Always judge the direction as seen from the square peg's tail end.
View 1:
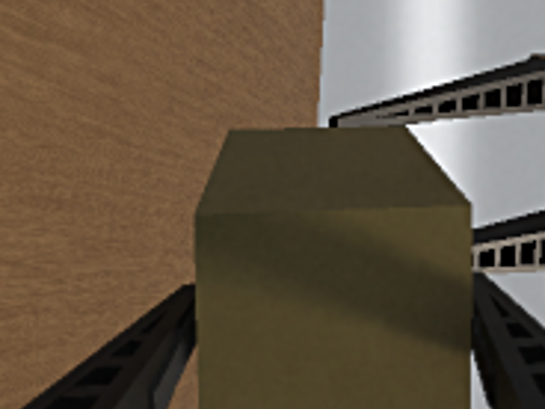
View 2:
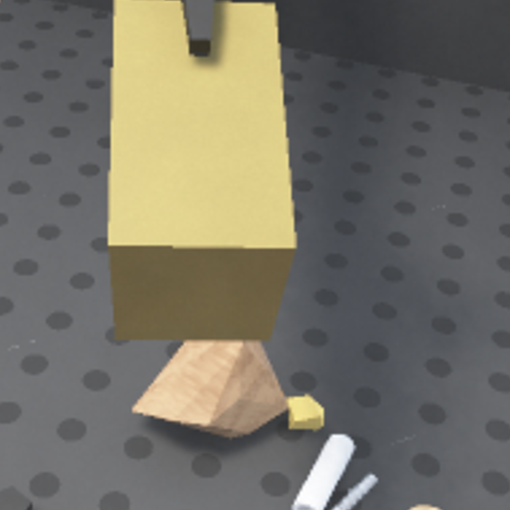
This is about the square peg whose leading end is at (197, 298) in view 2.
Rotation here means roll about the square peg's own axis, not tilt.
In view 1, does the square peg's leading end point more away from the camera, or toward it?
away
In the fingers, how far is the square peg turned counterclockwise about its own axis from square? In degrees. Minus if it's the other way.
-1
